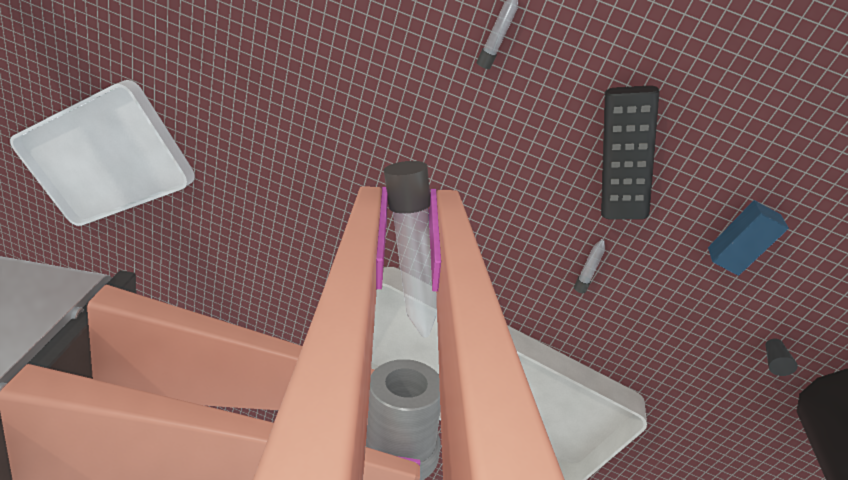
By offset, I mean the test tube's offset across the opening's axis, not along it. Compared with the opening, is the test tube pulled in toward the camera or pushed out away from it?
Pulled in
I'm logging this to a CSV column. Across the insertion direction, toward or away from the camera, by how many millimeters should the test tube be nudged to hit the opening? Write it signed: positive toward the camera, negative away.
-3
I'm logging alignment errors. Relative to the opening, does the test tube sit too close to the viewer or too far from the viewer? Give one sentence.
It sits too close to the viewer.
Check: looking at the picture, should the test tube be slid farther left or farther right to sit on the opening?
Farther left
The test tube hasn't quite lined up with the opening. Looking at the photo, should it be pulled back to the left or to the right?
It should be pulled back to the left.
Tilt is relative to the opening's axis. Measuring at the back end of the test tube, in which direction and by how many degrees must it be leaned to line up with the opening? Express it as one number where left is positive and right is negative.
-11°
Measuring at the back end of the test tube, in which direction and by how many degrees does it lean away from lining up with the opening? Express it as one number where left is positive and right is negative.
+11°
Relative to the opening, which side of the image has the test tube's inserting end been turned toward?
Right
